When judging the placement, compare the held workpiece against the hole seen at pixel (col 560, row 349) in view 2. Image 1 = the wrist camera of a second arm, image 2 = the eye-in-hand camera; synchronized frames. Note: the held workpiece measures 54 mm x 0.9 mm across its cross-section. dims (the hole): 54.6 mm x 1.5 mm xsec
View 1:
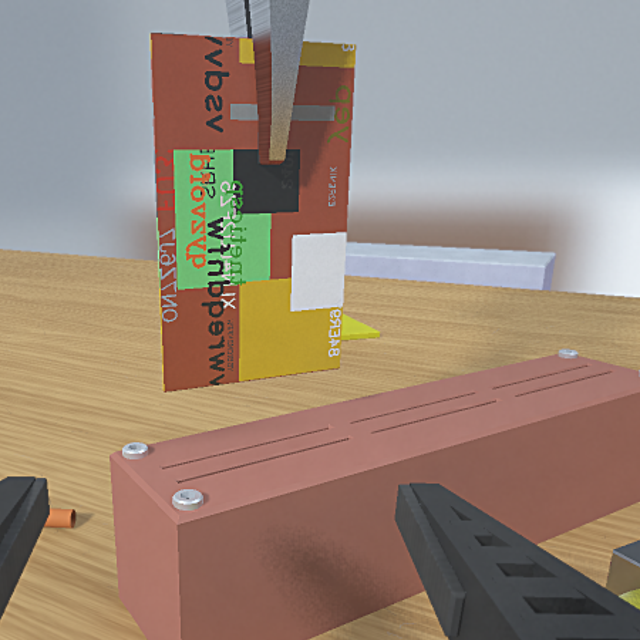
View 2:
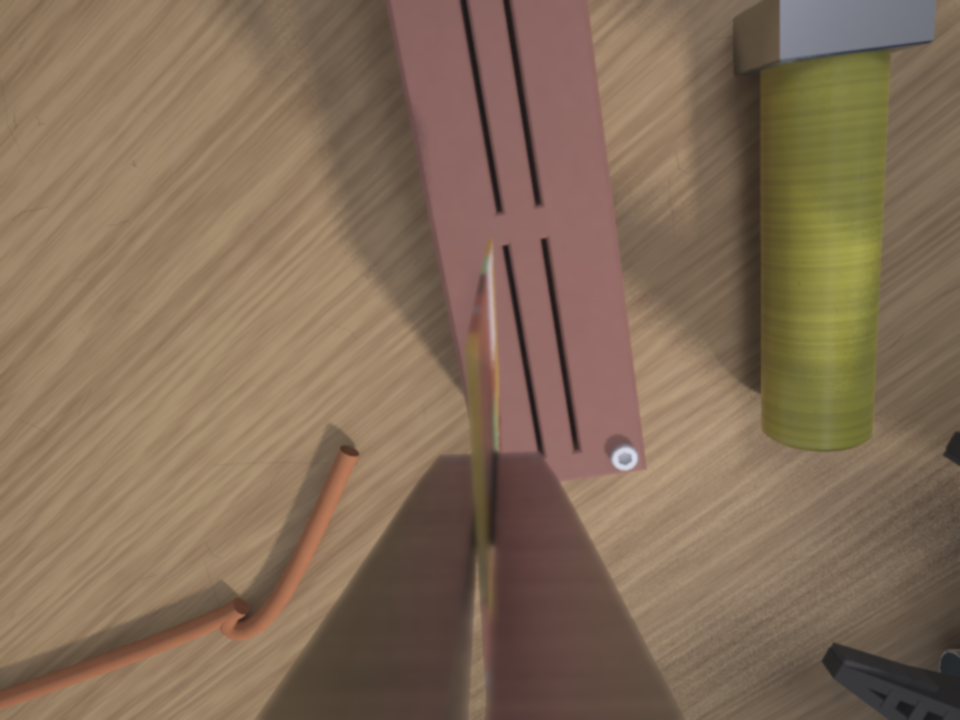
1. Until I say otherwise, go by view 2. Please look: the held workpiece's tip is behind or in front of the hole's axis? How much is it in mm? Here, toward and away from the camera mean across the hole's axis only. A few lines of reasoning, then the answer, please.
View 2: leading end at [496, 361], hole at [560, 349]
View 1: leading end at [255, 379], hole at [270, 457]
Let g be the gap along the axis, d the offset away from view 2's camera, and s the offset to the right in view 2
s ≈ -15.2 mm
In view 2 it looks -1.3 mm out along the axis: 0.28 g + 0.95 d + 0.15 s = -1.3
In view 1 it looks 21.5 mm out along the axis: 0.91 g - 0.22 d - 0.36 s = 21.5
Solving: g = 16.7 mm, d = -3.9 mm
=> 3.9 mm in front
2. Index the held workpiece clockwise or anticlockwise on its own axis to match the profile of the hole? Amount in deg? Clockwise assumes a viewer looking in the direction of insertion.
7 deg anticlockwise
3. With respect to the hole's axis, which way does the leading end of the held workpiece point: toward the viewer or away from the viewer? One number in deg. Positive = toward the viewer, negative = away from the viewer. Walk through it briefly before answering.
If it were straight, the held workpiece would be seen about 17° from end-on
It's seen about 17° from end-on
Its back end leans 17 - 17 = 0°
=> 0
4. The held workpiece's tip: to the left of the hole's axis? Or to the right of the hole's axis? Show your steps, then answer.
Leading end at [496, 361], hole at [560, 349]
Gap along the axis ≈ 16.8 mm
Pushed straight in, it lands at [497, 341]
Its miss has a component of 62.4 px to the left
Scale that way ≈ 4.11 px/mm
Offset = 62.4 / 4.11 = 15.2 mm
=> left
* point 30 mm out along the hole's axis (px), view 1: [272, 348]
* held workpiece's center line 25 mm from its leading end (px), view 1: [256, 291]
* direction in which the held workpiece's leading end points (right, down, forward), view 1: [0.01, 0.95, 0.32]
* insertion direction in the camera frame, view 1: [0.01, 0.95, 0.32]
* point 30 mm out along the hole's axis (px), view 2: [572, 389]
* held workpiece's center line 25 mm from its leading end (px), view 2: [494, 399]
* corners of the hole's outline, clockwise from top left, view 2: [540, 242], [547, 241], [579, 447], [573, 448]
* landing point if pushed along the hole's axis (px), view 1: [255, 434]
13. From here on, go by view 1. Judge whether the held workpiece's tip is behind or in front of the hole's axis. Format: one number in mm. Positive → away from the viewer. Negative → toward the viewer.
15.1
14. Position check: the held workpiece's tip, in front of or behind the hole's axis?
behind
